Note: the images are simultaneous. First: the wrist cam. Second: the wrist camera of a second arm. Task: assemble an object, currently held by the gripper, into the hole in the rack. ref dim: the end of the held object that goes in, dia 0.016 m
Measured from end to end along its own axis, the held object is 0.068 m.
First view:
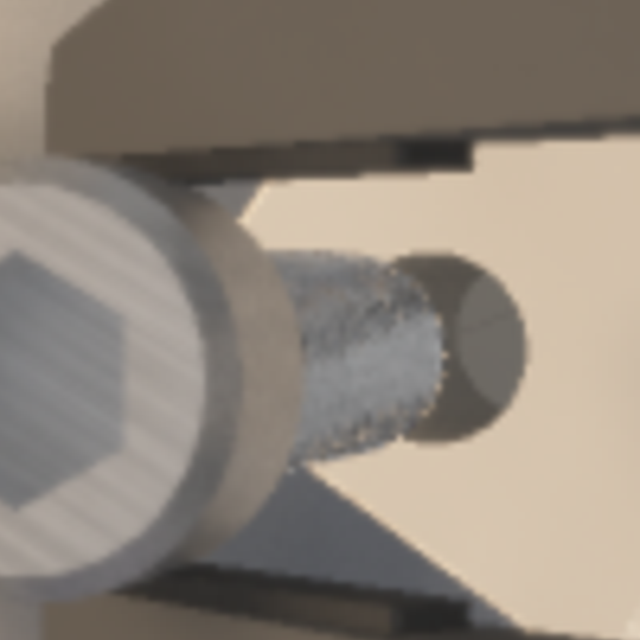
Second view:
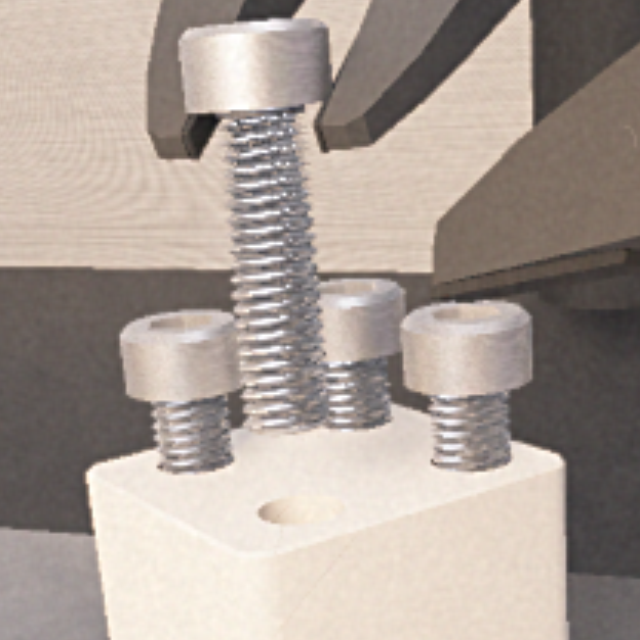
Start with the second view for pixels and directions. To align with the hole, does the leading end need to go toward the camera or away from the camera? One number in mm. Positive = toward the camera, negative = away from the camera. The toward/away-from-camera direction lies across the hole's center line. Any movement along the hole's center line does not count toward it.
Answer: -1.5

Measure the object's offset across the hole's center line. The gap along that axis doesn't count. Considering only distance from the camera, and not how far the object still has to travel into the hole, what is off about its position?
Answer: It is too close to the camera

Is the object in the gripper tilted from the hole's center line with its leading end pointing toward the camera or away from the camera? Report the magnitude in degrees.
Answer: toward, 2°

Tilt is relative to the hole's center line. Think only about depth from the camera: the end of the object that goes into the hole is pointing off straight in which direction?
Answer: Toward the camera

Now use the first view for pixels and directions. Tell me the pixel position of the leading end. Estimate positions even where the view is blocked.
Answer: [349, 353]

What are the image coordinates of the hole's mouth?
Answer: [430, 348]

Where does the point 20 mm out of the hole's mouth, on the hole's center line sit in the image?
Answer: [358, 357]

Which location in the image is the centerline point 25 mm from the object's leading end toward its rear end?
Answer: [253, 361]

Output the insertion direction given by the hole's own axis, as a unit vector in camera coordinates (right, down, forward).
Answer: [0.48, -0.03, 0.87]

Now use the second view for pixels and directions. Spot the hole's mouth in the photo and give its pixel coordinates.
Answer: [300, 509]

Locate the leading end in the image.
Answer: [288, 425]

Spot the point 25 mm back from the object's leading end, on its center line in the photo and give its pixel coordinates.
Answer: [275, 286]

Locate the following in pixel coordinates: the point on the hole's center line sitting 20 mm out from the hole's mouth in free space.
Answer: [291, 405]

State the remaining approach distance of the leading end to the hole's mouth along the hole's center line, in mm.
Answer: 16.8 mm

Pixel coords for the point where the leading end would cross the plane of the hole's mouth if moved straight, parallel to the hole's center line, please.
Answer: [295, 512]

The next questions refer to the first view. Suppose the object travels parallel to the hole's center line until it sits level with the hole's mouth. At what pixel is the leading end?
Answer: [409, 346]
